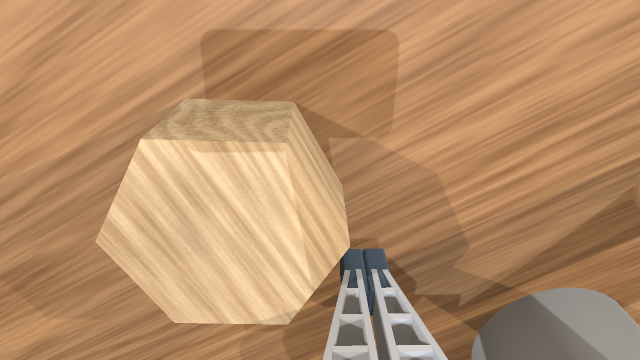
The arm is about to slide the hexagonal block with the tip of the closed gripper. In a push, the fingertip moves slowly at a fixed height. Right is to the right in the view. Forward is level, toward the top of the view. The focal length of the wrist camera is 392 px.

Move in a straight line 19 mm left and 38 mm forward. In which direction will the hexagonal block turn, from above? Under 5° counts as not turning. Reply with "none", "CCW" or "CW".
CCW
